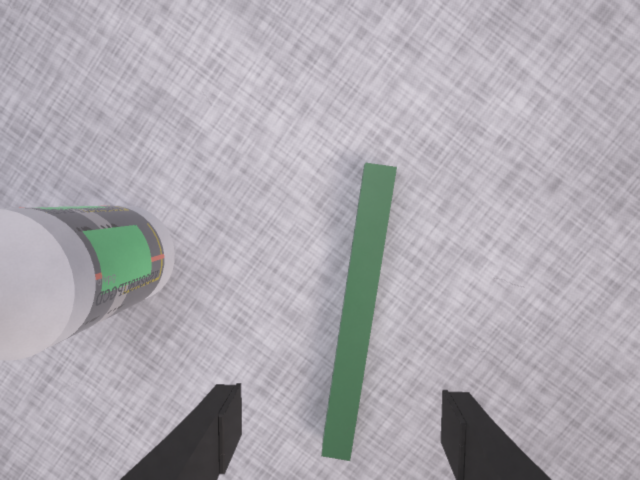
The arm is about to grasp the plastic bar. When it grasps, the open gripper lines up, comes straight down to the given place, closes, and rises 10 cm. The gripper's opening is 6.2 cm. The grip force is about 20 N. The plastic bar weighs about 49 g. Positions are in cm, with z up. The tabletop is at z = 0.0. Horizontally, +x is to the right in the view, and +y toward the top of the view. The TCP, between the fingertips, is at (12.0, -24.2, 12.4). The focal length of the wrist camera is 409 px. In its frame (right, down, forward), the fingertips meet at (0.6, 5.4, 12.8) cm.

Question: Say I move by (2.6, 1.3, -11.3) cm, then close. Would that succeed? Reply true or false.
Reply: true

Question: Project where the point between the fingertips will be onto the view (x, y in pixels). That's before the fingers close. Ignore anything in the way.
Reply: (386, 290)

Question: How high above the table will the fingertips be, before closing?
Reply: 1.1 cm
